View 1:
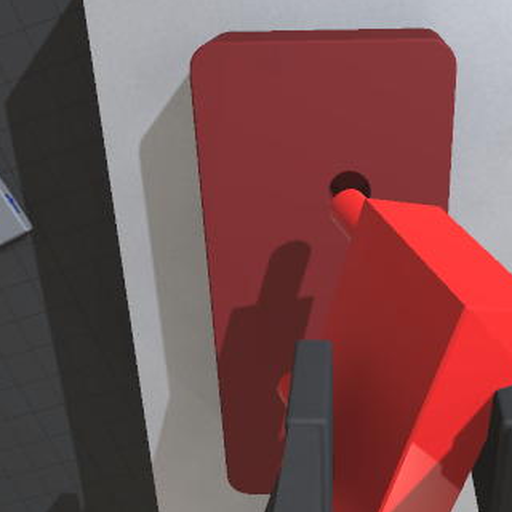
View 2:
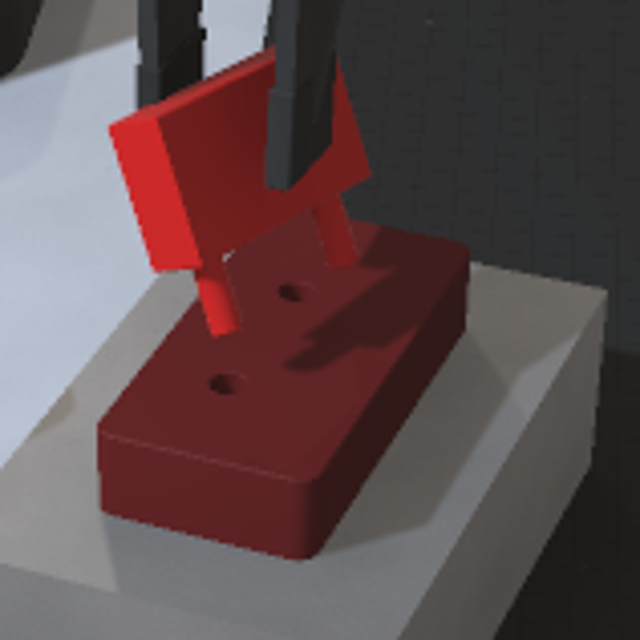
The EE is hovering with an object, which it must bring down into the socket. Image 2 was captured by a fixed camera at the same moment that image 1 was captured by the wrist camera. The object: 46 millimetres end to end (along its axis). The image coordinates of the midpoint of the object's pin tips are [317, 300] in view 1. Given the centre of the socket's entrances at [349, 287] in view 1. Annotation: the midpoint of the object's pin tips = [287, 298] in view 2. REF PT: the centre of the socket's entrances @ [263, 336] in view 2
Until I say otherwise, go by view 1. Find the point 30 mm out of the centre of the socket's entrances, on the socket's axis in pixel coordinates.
[347, 357]
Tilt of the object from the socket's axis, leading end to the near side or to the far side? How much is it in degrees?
near side, 9.7°
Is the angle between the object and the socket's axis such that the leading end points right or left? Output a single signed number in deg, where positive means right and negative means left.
-24.0
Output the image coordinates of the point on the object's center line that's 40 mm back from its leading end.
[415, 443]
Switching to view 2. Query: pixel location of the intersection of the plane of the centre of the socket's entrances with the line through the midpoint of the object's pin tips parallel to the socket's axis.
[286, 347]
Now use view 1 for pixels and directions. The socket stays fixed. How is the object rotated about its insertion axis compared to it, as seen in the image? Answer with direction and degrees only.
clockwise 15.7 degrees
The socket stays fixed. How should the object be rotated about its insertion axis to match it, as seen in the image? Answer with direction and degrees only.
counterclockwise 15.7 degrees
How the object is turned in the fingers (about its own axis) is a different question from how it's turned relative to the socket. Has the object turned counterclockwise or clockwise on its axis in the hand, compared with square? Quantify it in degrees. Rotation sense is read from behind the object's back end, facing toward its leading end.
clockwise, 18.0°
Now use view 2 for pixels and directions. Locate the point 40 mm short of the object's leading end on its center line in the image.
[229, 108]
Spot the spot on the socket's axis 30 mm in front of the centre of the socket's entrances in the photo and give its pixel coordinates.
[266, 208]
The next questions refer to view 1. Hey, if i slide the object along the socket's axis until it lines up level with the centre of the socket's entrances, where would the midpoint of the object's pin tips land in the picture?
[320, 276]
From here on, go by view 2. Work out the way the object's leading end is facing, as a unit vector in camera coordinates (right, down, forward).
[0.32, 0.92, 0.23]
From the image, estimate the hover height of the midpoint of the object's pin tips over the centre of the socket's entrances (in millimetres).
11.6 mm
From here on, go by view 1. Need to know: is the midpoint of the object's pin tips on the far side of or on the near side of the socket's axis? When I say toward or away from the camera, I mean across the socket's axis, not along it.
near side
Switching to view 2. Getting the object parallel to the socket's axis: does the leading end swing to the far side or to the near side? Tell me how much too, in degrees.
far side, 19.0°
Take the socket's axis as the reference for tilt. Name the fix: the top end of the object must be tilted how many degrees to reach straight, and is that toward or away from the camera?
19.0 degrees toward the camera
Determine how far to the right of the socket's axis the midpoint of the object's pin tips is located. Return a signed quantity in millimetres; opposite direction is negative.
4.5
